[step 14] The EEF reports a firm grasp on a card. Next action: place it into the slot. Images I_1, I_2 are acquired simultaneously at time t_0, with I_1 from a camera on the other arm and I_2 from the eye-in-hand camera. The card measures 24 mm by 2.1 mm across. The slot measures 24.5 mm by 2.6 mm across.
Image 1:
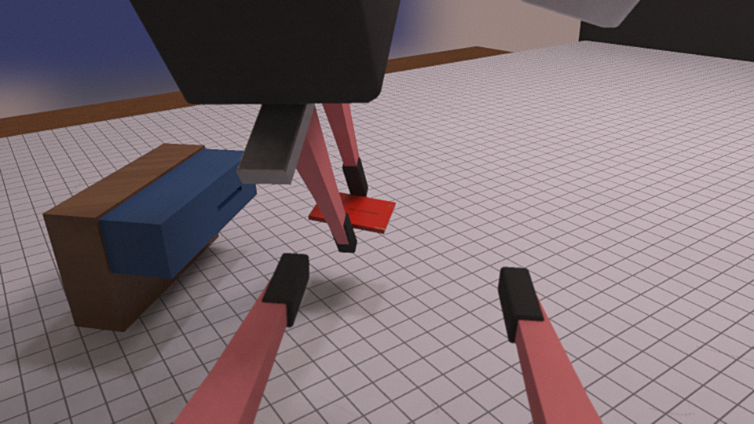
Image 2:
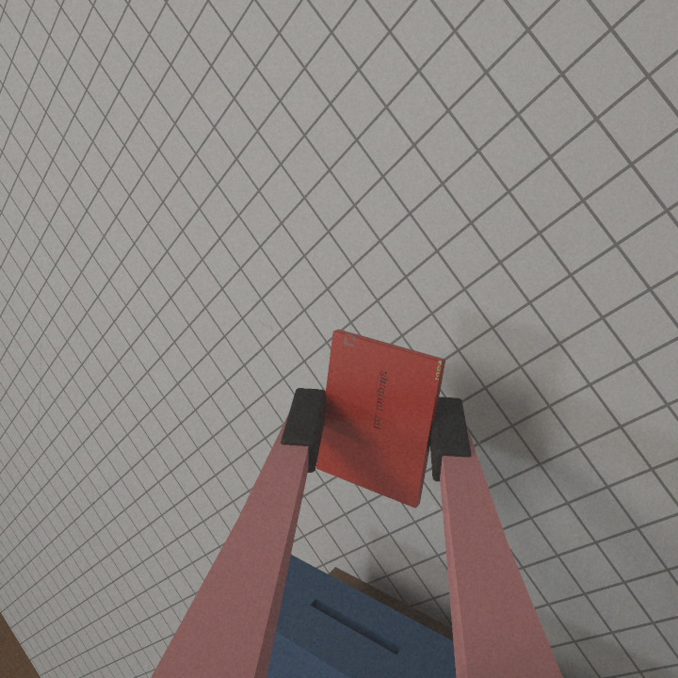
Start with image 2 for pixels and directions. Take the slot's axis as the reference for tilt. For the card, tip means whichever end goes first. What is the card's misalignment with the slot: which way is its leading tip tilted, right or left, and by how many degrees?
Left, 4 degrees

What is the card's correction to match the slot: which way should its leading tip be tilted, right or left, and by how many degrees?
Right, 4 degrees

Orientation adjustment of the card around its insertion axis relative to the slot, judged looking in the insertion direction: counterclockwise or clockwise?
clockwise

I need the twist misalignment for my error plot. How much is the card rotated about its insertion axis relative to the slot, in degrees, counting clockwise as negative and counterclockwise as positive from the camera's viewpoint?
4°

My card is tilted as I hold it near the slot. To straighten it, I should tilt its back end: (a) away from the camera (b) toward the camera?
b

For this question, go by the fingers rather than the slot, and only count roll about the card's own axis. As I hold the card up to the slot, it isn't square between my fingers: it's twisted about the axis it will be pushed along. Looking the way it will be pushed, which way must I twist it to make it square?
Counterclockwise

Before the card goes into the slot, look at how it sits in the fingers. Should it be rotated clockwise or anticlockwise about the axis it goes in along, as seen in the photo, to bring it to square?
It should be rotated anticlockwise.
